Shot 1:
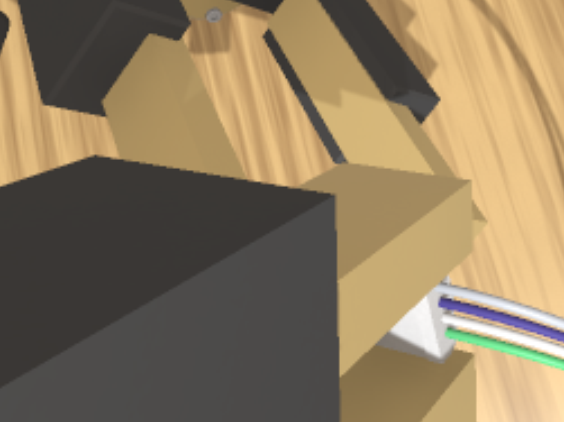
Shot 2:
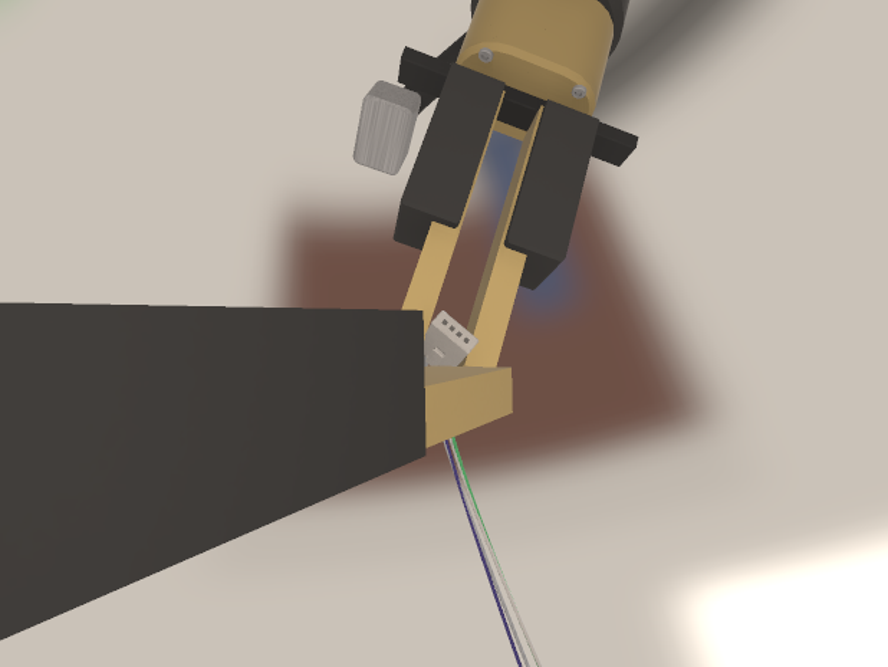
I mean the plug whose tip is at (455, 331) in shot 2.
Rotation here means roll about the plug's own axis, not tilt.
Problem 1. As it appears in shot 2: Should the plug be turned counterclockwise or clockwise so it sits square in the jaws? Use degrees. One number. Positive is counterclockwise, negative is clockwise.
22
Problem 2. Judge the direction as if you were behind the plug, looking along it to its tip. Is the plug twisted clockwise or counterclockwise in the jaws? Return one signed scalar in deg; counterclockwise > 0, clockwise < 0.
22
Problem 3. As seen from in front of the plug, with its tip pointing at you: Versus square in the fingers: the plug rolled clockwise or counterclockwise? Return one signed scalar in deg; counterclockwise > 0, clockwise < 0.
-22
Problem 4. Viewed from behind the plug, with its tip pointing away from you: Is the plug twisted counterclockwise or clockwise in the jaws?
Counterclockwise
